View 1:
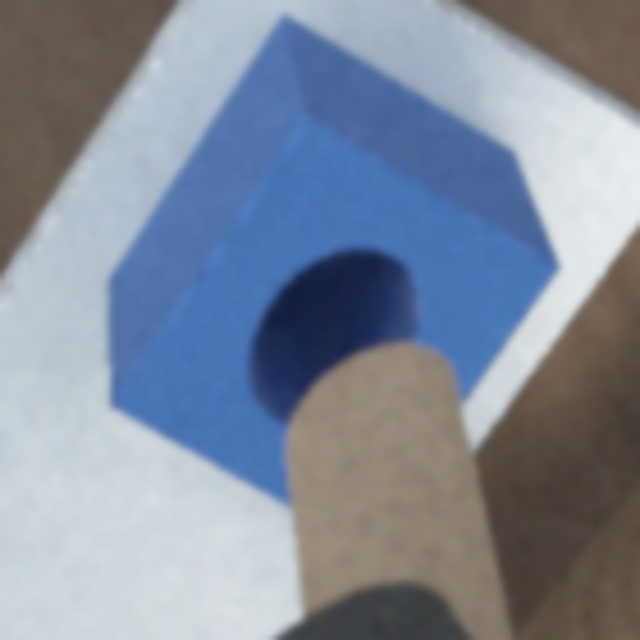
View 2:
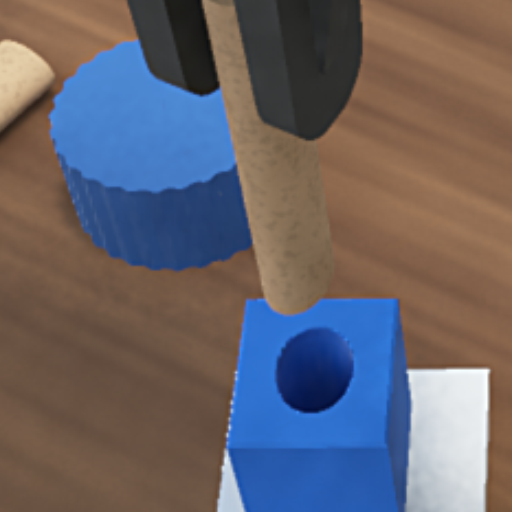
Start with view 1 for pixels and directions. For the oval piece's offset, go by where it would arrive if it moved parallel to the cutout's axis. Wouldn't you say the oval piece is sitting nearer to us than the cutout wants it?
Yes
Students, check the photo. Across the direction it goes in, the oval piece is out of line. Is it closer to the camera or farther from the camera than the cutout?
Closer
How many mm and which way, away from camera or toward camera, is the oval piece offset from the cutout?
1.2 mm toward the camera.
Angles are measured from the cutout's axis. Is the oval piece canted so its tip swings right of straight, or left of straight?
Right
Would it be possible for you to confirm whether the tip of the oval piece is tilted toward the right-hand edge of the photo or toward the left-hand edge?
It is tilted toward the right-hand edge.
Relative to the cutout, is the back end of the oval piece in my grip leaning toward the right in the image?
No
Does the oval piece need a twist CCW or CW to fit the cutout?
It needs a 12.8° twist CCW.
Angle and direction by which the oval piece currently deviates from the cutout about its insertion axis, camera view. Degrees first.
12.8° clockwise
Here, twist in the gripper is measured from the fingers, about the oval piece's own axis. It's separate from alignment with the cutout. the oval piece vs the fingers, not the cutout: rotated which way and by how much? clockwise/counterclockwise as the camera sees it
counterclockwise, 13.6°
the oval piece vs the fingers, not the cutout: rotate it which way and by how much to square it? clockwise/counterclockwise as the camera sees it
clockwise, 13.6°
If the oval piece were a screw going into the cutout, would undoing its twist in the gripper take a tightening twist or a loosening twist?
It would take a tightening twist of 13.6 degrees.
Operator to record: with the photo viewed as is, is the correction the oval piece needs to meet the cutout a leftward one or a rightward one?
Leftward
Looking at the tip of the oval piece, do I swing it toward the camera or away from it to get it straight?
Away
